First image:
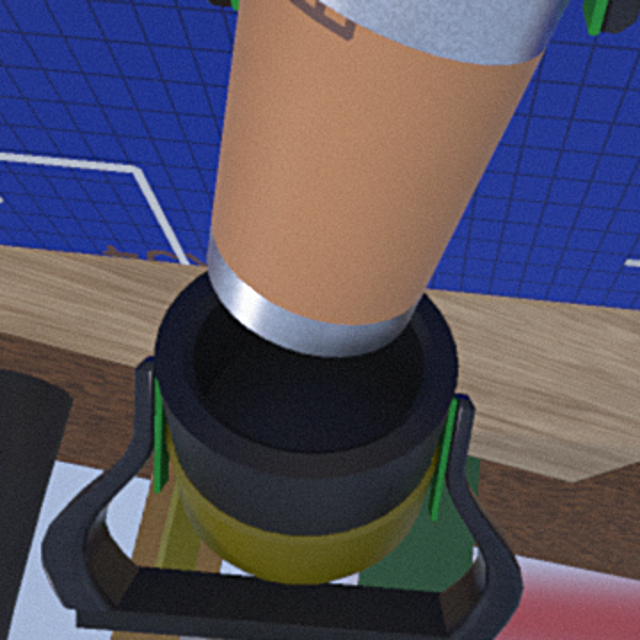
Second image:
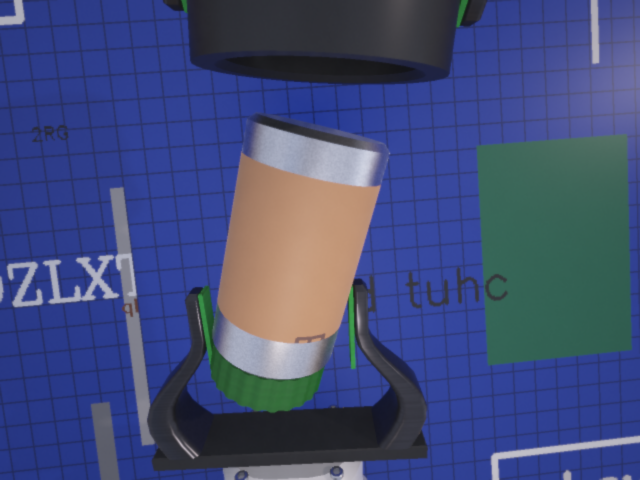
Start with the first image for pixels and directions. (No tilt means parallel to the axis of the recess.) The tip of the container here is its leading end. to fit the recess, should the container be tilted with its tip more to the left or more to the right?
right

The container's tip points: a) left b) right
a

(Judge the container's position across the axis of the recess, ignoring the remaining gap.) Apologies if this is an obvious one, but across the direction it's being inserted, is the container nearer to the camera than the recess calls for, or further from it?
further

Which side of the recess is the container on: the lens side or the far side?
the far side

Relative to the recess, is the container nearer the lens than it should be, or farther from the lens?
Farther
